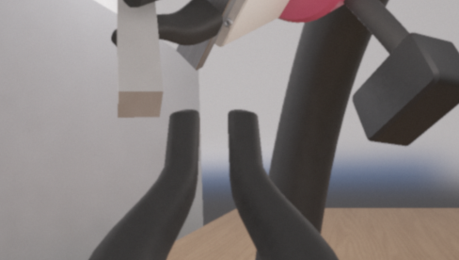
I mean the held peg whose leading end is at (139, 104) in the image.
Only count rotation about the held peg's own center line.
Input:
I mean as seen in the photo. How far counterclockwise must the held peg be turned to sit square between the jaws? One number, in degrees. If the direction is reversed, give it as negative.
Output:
-10.6
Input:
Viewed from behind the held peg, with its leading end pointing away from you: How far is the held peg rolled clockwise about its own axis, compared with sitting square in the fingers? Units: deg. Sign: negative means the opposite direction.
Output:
10.6
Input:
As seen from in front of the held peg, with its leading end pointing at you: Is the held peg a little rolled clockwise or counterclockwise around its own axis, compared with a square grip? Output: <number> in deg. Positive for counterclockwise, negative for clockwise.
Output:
10.6
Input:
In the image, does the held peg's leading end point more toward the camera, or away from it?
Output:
Toward
